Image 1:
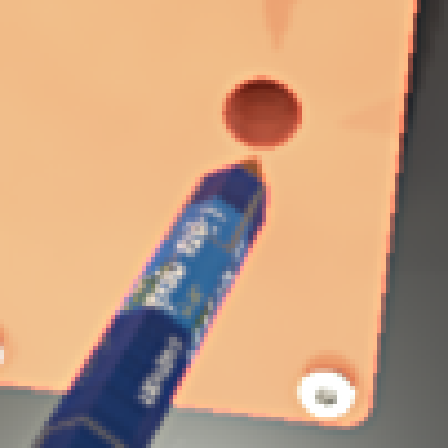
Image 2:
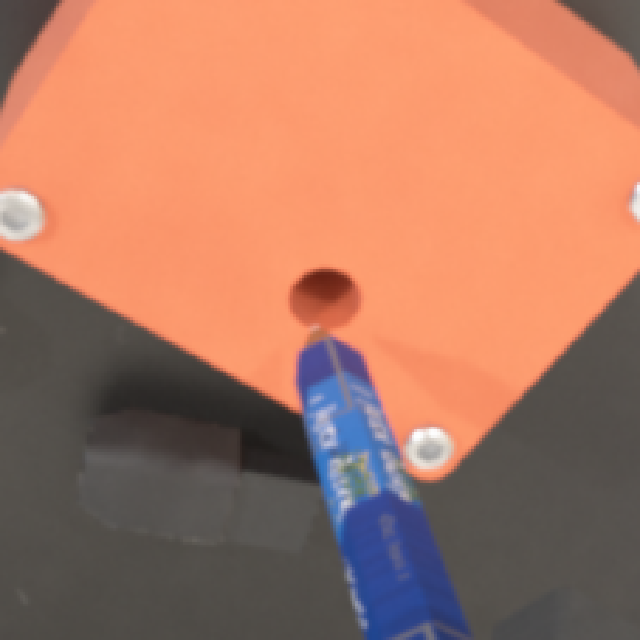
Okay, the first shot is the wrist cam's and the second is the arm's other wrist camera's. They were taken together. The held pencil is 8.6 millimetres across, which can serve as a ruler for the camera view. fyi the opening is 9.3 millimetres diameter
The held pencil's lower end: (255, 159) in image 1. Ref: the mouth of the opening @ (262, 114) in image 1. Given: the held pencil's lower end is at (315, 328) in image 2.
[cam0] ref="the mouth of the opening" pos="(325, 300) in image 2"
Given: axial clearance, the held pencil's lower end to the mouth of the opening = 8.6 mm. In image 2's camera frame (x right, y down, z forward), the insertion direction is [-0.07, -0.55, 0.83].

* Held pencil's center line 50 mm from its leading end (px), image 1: (131, 377)
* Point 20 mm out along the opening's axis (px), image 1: (249, 189)
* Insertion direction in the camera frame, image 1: [0.25, -0.43, 0.87]
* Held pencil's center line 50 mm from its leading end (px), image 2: (393, 566)
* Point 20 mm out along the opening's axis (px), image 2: (332, 389)
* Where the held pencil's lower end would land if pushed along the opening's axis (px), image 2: (312, 292)
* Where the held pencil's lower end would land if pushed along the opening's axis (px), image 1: (261, 128)
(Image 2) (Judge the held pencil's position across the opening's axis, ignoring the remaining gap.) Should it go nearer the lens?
No
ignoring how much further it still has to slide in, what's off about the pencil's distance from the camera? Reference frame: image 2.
it's too close
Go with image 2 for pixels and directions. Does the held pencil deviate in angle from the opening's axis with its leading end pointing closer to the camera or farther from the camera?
Farther
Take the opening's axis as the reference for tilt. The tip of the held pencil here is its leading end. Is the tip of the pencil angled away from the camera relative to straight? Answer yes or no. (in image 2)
yes
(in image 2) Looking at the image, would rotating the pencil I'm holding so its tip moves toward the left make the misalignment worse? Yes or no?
Yes
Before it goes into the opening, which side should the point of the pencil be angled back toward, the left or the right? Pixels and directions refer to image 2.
It should be angled back toward the right.
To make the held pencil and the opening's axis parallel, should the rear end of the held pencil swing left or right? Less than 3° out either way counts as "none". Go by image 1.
Right
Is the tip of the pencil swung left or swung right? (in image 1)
It's swung right.
